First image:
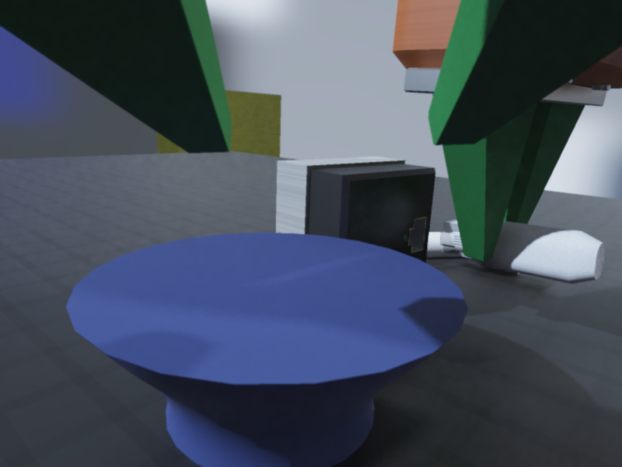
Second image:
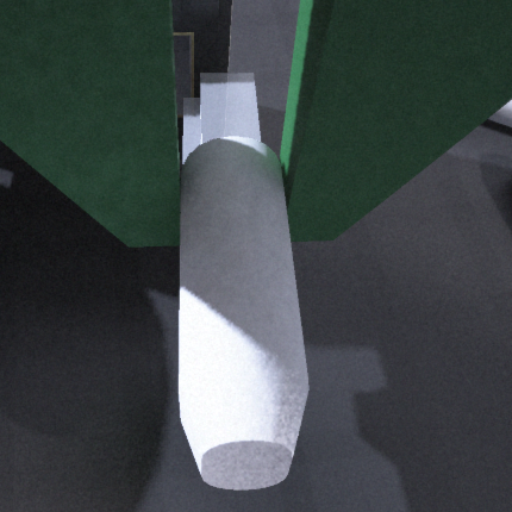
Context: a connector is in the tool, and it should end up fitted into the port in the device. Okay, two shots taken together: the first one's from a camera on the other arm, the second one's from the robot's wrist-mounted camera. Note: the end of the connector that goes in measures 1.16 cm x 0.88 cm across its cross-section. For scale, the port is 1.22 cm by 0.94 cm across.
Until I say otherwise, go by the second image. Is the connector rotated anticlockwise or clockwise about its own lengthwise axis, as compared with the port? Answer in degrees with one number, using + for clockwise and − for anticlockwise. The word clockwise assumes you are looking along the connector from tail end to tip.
-1

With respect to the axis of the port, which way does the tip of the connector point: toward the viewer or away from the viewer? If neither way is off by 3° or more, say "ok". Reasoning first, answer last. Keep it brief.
Tip at (225, 113)
30 mm back along its center line: (235, 290)
If it were straight, that would be at (238, 302)
The difference has a component of 11.3 px toward the viewer
At about 5.46 px/mm, that's 11.3 / 5.46 = 2.1 mm
Its tail end leans asin(2.1 / 30) = 4° that way, so its tip points away from the viewer
Answer: away
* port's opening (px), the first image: (418, 234)
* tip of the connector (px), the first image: (448, 235)
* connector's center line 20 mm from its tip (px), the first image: (500, 244)
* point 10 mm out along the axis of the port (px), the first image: (442, 240)
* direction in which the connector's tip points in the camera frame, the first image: [-0.66, -0.15, 0.73]
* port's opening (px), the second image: (165, 77)
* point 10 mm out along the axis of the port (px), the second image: (164, 127)
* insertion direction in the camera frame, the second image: [-0.03, -0.87, 0.49]
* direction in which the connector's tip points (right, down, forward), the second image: [-0.01, -0.84, 0.55]
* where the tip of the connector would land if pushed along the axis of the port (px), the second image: (223, 77)
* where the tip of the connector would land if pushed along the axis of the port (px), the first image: (430, 231)

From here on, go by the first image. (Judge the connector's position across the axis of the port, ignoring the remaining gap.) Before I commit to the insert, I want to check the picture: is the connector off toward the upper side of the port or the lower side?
It's off toward the upper side in the picture.

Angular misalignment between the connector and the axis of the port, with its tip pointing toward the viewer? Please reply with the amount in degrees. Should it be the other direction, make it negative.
-2

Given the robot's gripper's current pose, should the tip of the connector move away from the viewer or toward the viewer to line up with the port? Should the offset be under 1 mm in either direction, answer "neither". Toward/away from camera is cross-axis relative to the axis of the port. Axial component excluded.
toward

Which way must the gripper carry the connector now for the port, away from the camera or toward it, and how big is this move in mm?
Toward the camera, 7.7 mm.
